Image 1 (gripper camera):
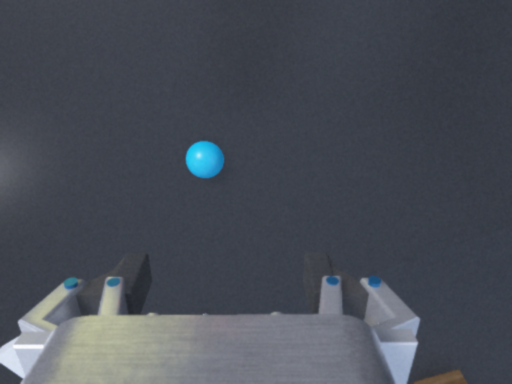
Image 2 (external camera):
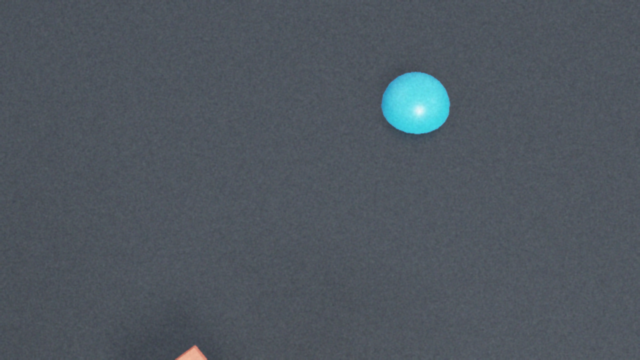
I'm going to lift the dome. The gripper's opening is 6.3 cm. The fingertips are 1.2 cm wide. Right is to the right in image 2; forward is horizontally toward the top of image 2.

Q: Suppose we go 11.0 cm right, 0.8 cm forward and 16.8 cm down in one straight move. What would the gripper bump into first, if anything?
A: Nothing
